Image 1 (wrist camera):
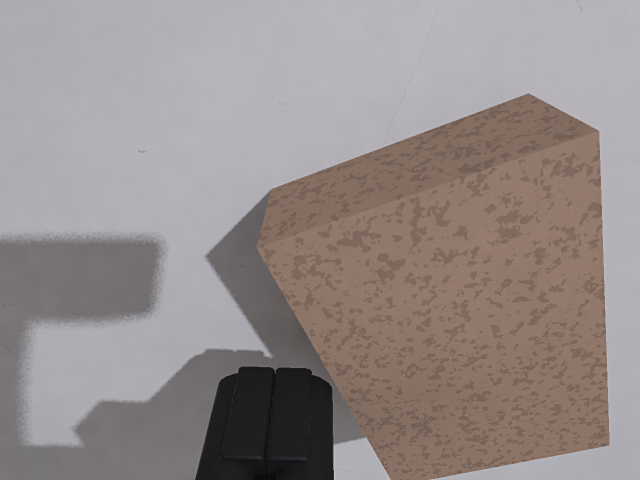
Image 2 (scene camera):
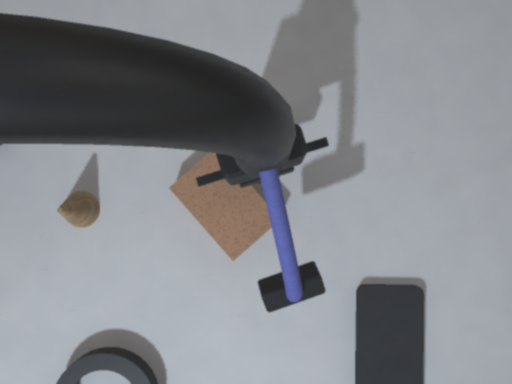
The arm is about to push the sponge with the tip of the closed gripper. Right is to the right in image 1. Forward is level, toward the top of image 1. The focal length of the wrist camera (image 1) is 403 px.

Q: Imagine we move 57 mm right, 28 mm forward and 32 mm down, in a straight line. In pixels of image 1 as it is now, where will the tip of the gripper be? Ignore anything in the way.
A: [457, 256]

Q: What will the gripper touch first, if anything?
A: The sponge

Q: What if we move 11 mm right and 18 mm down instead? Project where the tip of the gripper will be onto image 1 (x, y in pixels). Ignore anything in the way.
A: [316, 347]
